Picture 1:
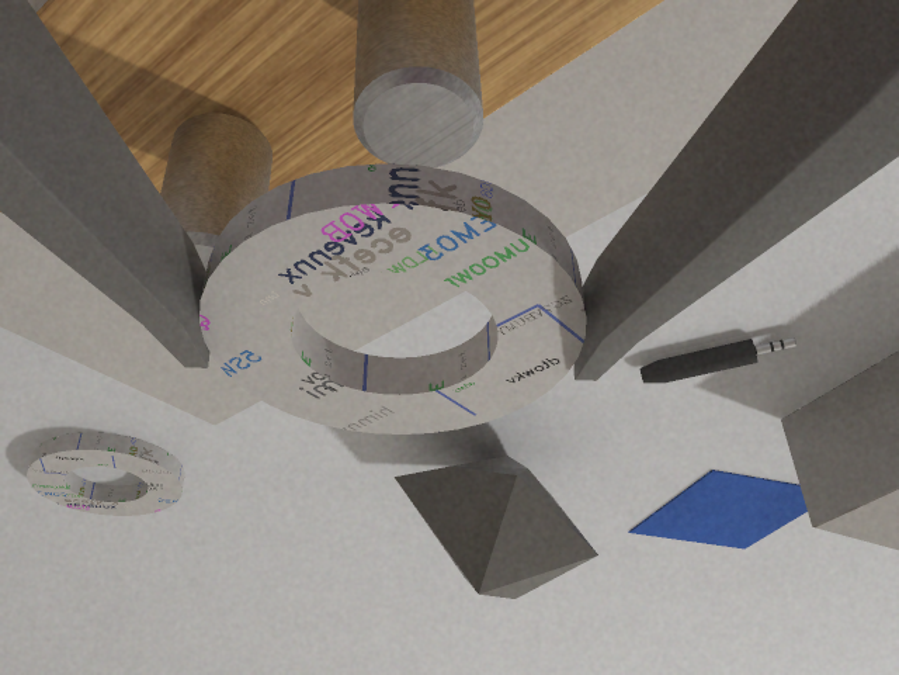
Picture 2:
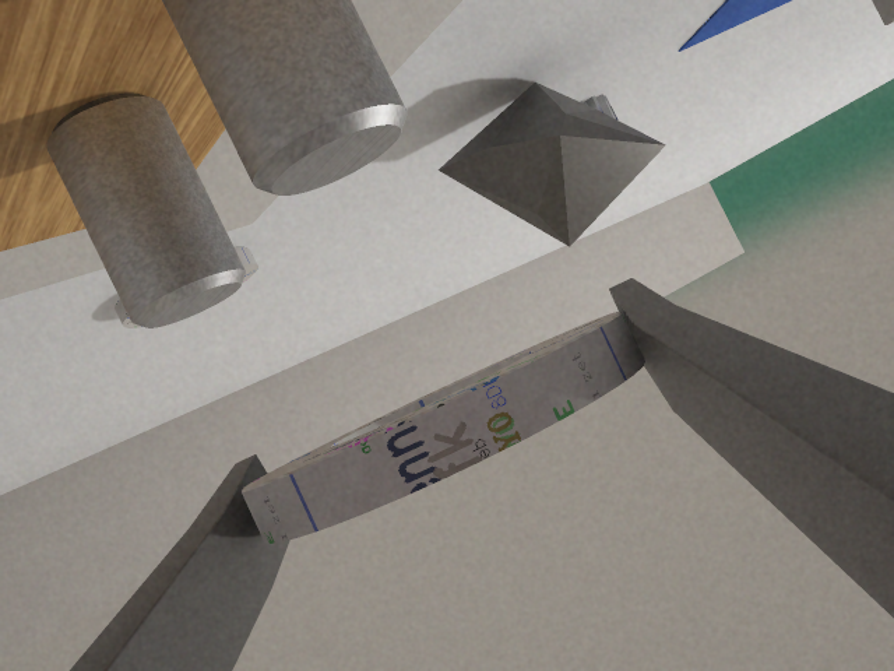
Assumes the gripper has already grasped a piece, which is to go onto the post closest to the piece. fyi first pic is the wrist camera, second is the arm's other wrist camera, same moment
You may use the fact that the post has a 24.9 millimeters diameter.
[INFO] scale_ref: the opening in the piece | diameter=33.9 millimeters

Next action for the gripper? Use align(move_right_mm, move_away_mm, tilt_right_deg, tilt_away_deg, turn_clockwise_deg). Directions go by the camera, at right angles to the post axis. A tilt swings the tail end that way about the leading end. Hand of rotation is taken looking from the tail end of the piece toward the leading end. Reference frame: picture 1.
align(4.2, -5.2, 1, 0, 0)
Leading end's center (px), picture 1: (396, 300)
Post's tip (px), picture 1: (418, 128)
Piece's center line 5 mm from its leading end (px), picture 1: (395, 324)
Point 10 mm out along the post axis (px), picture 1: (419, 164)
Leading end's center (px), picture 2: (432, 398)
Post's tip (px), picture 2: (337, 161)
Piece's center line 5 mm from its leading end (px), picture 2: (446, 427)
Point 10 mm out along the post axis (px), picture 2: (367, 222)
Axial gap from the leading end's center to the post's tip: 37.5 mm
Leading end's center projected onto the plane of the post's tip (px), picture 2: (323, 179)
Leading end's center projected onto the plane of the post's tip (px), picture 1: (396, 149)

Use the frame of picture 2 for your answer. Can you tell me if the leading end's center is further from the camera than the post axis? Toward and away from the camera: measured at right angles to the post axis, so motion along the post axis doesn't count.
Yes

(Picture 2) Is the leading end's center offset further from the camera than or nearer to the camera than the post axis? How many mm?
6.0 mm further
